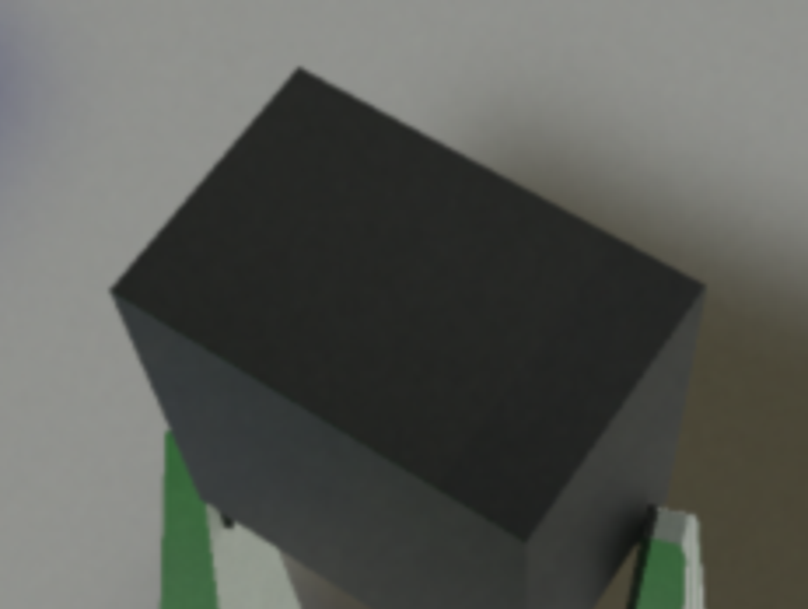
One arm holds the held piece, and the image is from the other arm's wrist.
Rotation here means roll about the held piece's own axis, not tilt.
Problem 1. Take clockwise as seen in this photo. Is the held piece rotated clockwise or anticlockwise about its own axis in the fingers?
clockwise
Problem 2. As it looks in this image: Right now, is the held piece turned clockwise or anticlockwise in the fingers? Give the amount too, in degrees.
clockwise, 19 degrees
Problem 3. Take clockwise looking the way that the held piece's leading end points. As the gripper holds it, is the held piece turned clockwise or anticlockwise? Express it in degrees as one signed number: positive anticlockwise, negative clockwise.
+19
